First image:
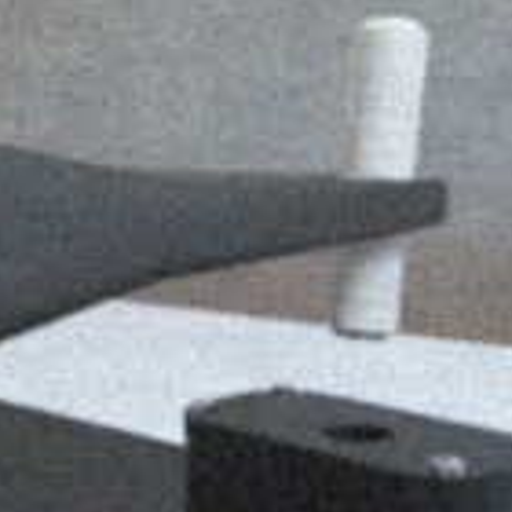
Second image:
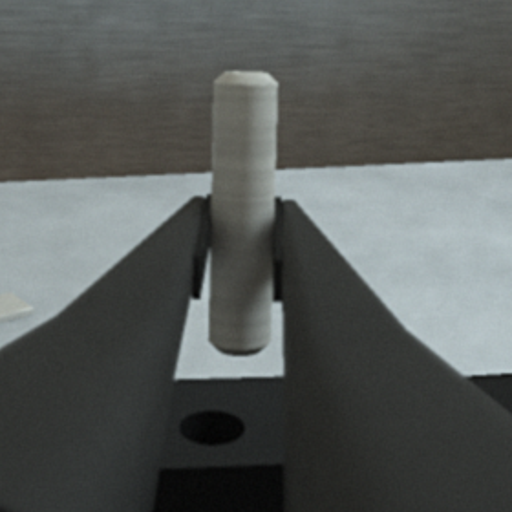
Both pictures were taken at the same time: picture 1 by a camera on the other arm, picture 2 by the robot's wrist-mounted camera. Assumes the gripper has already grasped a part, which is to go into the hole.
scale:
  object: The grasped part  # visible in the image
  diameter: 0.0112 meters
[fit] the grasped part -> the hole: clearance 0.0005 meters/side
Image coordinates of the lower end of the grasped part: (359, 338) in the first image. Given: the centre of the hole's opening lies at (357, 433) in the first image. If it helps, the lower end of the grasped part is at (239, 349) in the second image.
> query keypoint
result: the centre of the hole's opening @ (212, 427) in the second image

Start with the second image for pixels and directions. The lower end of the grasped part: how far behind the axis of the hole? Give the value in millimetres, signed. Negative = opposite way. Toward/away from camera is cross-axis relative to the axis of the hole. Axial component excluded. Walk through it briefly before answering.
The second image: lower end at (239, 349), hole at (212, 427)
The first image: lower end at (359, 338), hole at (357, 433)
Let g be the gap along the axis, d the offset away from the second image's camera, and s the offset to the right in the second image
s ≈ 4.4 mm
In the second image it looks 13.0 mm out along the axis: 0.87 g + 0.5 d - 0.01 s = 13.0
In the first image it looks 0.2 mm across the axis (right is positive): 0.75 d + 0.67 s = 0.2
Solving: g = 17.1 mm, d = -3.7 mm
=> -3.7
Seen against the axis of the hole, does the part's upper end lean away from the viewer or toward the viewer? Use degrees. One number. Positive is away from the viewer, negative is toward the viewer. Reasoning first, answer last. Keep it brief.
If it were straight, the part would be seen about 64° from end-on
It's seen about 72° from end-on
Its upper end leans 72 - 64 = 8° away from the viewer, so its lower end points toward the viewer
=> +8
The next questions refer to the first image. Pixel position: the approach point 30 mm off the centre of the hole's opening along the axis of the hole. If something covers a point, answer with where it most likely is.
(359, 253)
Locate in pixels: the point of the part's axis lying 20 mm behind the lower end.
(372, 212)
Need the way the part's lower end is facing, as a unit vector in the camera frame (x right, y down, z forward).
[-0.09, 0.98, 0.15]
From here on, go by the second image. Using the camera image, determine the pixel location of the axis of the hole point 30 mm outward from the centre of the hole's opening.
(216, 271)
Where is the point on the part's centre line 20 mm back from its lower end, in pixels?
(242, 237)
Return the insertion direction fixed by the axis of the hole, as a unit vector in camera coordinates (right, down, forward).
[-0.04, 0.99, 0.16]
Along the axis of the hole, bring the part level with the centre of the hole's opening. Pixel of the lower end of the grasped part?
(236, 439)
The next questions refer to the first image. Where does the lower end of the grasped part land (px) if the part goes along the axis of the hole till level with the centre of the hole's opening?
(358, 441)
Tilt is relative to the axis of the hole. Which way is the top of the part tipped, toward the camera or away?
away
